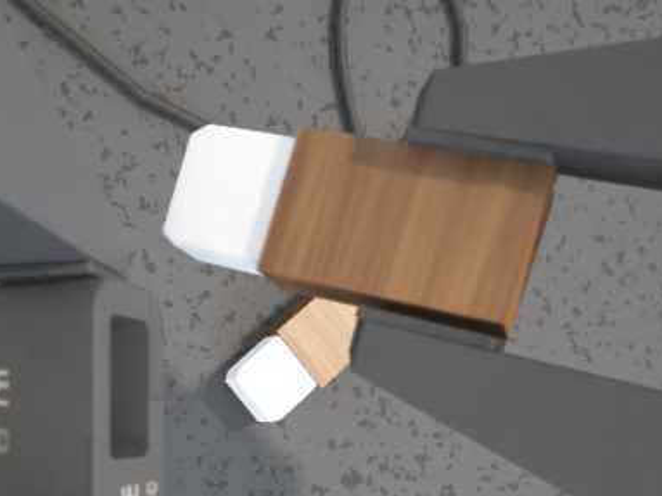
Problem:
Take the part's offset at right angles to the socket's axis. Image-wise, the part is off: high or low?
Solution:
High

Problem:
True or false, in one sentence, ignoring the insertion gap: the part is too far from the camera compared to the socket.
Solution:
True, it is too far from the camera.

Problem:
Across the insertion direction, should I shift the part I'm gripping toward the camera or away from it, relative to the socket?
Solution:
I should shift it toward the camera.

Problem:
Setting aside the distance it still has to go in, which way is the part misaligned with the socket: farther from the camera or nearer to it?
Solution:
Farther

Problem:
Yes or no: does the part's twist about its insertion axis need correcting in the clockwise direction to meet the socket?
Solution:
No

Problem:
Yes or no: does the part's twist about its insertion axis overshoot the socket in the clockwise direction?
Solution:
Yes

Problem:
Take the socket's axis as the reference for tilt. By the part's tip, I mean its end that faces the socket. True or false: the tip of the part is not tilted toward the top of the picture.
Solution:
False

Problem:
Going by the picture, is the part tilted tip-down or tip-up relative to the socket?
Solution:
tip-up

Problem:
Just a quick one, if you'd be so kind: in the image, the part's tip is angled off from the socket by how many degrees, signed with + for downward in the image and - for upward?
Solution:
-16°

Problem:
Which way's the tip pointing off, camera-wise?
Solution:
Away from the camera.

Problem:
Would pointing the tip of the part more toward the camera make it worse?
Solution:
No

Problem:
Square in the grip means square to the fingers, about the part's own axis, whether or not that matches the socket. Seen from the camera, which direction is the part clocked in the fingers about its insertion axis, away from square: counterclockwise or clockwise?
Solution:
clockwise

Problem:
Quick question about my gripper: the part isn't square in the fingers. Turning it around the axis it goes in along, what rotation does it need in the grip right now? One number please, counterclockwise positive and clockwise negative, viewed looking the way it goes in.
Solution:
9°
